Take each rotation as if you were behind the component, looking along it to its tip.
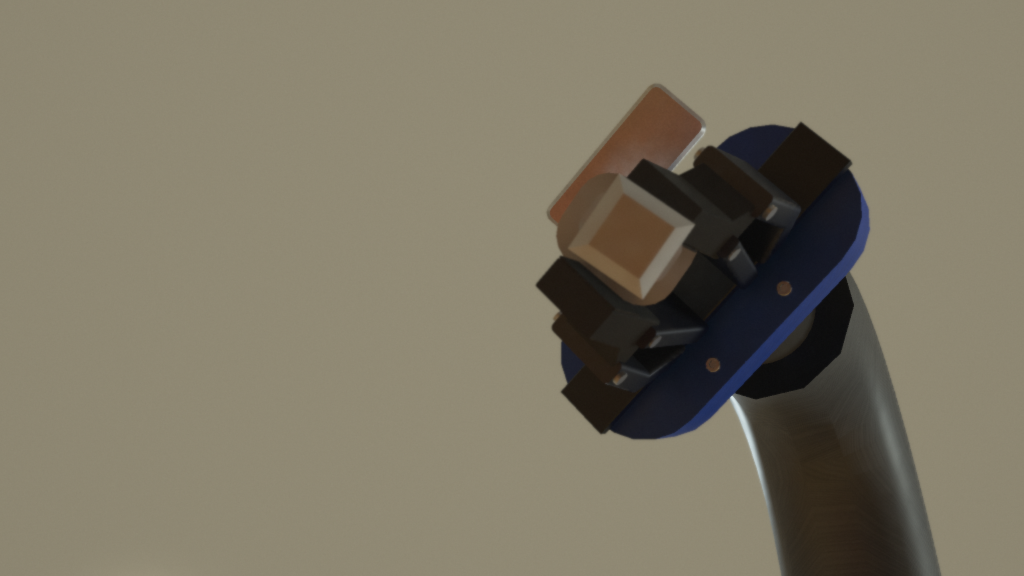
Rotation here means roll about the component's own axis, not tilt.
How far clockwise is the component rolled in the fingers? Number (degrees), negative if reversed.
+6
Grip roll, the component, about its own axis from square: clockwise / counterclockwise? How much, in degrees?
6° clockwise
